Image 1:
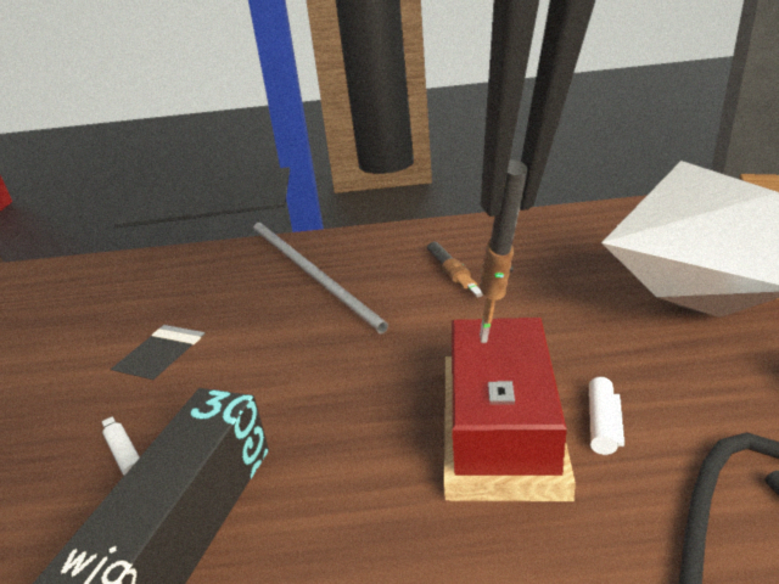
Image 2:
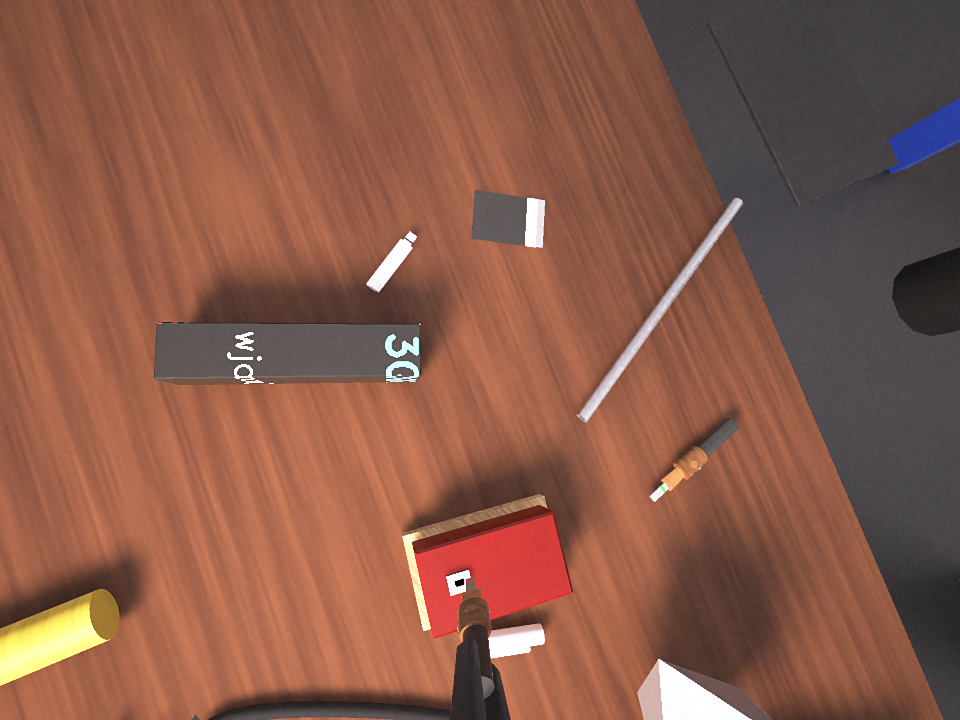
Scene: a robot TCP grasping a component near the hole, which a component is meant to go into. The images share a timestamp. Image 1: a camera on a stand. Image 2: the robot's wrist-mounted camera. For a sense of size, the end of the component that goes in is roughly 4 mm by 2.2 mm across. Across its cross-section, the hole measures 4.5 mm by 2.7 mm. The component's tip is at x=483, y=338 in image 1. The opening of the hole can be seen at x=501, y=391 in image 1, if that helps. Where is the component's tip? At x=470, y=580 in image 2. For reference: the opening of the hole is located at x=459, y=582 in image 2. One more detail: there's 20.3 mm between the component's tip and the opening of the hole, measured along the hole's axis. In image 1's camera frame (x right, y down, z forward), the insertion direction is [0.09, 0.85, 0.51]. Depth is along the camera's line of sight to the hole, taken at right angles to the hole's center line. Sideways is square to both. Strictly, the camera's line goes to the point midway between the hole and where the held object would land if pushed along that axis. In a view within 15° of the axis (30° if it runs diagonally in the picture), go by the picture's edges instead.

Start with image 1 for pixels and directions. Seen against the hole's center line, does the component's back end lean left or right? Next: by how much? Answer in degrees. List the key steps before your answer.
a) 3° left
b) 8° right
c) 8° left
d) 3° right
Leading end at x=483, y=338
50 mm back along its center line: x=506, y=211
If it were straight, that would be at x=481, y=198
The difference has a component of 25.4 px right
At about 3.58 px/mm, that's 25.4 / 3.58 = 7.1 mm
Its back end leans asin(7.1 / 50) = 8° that way, so its leading end points left
=> b
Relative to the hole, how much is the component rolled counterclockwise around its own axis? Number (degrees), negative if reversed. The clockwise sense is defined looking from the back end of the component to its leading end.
3
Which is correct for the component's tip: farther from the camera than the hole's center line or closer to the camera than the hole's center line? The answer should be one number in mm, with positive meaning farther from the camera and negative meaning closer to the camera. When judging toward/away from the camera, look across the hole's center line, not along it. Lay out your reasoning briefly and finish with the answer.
Image 1: leading end at x=483, y=338, hole at x=501, y=391
Image 2: leading end at x=470, y=580, hole at x=459, y=582
Let g be the gap along the axis, d the offset away from image 1's camera, and s the offset to the right in image 1
s ≈ -5.9 mm
In image 1 it looks 17.0 mm out along the axis: 0.76 g + 0.65 d + 0.01 s = 17.0
In image 2 it looks 4.2 mm across the axis (right is positive): 0.95 d - 0.3 s = 4.2
Solving: g = 20.3 mm, d = 2.6 mm
=> 2.6
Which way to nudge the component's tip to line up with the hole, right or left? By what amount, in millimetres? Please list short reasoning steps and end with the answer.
Leading end at x=483, y=338, hole at x=501, y=391
Gap along the axis ≈ 20.3 mm
Pushed straight in, it lands at x=484, y=385
Its miss has a component of 17.3 px left
Scale that way ≈ 2.92 px/mm
Offset = 17.3 / 2.92 = 5.9 mm
=> right, 5.9 mm
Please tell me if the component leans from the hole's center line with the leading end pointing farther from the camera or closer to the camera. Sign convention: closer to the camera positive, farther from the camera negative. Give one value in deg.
-9
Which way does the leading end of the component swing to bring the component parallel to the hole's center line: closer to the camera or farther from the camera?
closer
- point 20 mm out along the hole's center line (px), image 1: x=501, y=344
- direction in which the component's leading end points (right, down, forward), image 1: [-0.03, 0.75, 0.66]
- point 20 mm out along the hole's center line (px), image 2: x=467, y=597
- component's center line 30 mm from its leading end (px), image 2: x=474, y=621
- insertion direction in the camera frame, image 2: [-0.18, 0.14, 0.97]
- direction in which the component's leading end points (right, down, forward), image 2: [-0.05, -0.03, 1.00]
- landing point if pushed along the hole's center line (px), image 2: x=463, y=567
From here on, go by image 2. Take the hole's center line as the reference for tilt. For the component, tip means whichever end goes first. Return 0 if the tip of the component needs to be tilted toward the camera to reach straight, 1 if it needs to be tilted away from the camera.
1
